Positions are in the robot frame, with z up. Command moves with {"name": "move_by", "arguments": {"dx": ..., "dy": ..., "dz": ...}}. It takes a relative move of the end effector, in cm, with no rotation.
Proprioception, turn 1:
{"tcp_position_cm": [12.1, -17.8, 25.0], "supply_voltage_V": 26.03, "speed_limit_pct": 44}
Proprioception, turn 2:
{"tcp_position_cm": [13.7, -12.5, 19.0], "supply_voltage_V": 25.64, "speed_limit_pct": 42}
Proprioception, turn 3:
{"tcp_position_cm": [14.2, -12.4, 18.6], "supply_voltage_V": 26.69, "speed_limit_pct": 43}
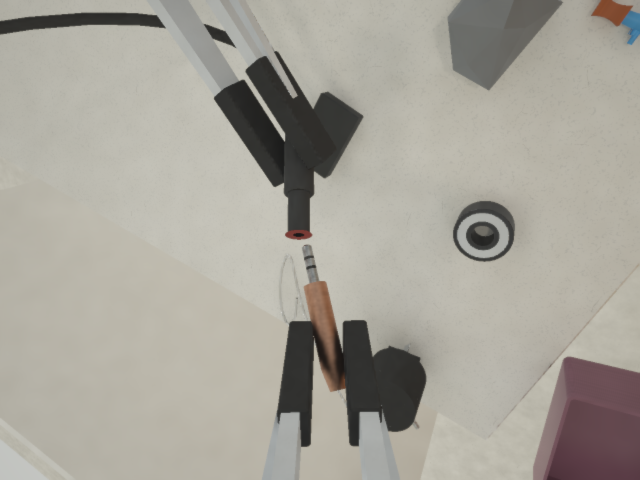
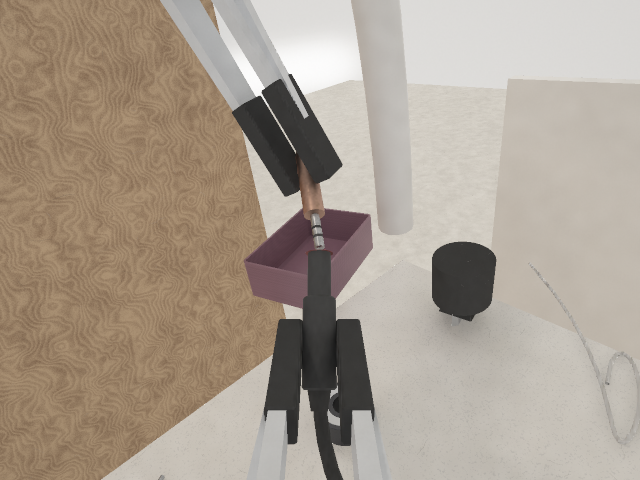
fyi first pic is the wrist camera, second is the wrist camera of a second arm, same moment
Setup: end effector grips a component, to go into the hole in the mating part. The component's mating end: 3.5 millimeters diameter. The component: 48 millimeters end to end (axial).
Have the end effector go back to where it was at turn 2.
{"name": "move_by", "arguments": {"dx": -0.5, "dy": -0.1, "dz": 0.4}}
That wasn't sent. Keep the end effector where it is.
{"name": "move_by", "arguments": {"dx": 0.0, "dy": 0.0, "dz": 0.0}}
